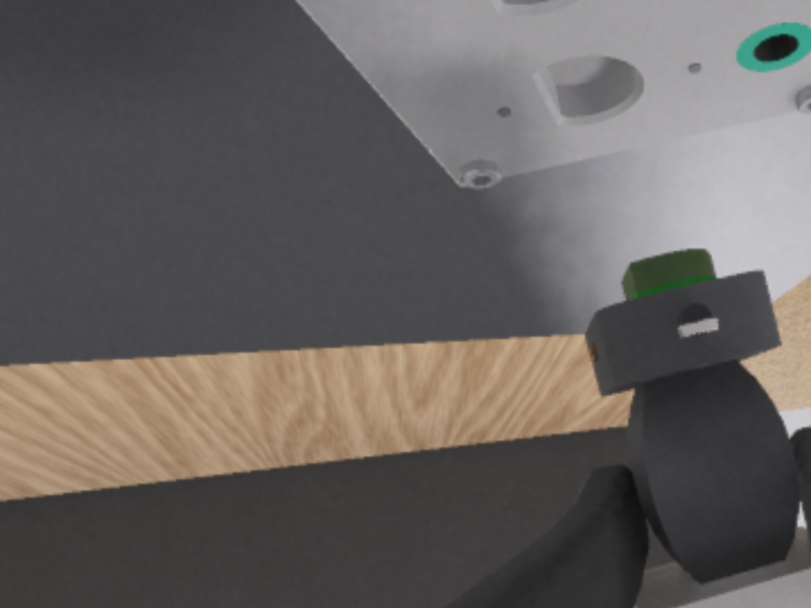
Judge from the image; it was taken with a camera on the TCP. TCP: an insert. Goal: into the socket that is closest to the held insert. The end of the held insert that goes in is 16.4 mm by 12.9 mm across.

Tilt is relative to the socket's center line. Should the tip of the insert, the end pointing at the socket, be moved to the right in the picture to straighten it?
Yes
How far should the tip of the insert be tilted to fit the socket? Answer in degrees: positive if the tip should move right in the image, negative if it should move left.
+4.3°
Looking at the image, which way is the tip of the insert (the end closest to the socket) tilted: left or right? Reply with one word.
left
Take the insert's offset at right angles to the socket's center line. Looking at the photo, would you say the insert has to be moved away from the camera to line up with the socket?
Yes
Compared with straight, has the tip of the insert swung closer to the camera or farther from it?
closer
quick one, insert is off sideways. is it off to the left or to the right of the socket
to the right
